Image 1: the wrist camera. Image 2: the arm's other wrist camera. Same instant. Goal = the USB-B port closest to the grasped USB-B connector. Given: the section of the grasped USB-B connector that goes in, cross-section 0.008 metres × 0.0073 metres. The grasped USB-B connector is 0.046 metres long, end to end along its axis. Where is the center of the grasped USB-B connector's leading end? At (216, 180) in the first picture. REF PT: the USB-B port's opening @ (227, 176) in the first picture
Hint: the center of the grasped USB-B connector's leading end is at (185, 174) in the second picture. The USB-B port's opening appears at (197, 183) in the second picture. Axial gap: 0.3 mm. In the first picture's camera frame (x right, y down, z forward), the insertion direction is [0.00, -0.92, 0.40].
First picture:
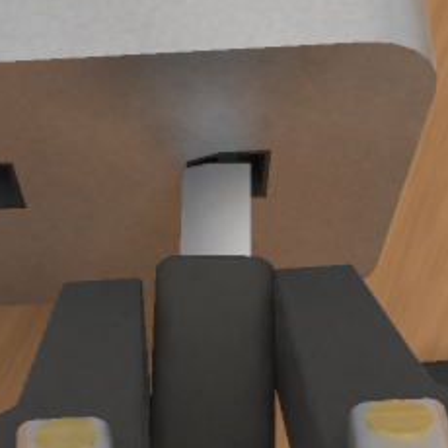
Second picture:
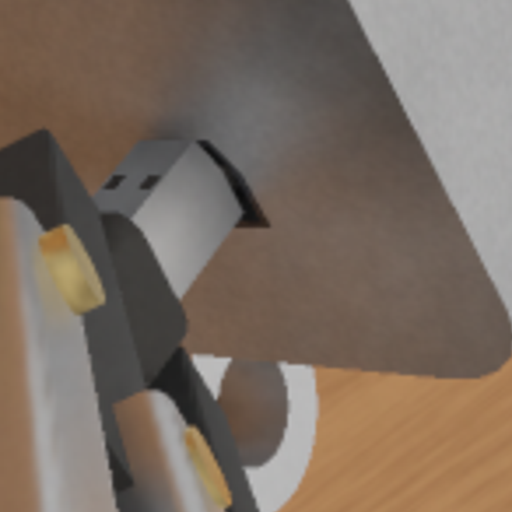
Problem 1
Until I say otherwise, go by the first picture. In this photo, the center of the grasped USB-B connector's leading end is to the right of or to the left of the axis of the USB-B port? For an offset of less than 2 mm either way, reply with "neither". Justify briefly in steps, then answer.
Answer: Tip at (216, 180), USB-B port at (227, 176)
Gap along the axis ≈ 0.3 mm
Pushed straight in, it lands at (216, 178)
Its miss has a component of 11.5 px to the left
Scale that way ≈ 9.03 px/mm
Offset = 11.5 / 9.03 = 1.3 mm
Final answer: neither
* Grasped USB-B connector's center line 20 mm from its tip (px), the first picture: (213, 346)
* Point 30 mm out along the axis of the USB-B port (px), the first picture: (242, 434)
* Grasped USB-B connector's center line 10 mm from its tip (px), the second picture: (124, 253)
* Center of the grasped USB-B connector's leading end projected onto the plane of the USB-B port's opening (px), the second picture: (187, 171)
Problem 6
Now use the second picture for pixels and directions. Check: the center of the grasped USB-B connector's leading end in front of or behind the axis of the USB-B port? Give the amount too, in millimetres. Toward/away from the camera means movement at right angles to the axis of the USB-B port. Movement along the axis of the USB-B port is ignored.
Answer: In front, 0.6 mm
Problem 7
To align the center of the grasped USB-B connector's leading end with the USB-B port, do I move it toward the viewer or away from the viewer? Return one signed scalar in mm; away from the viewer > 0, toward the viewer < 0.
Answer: 0.6
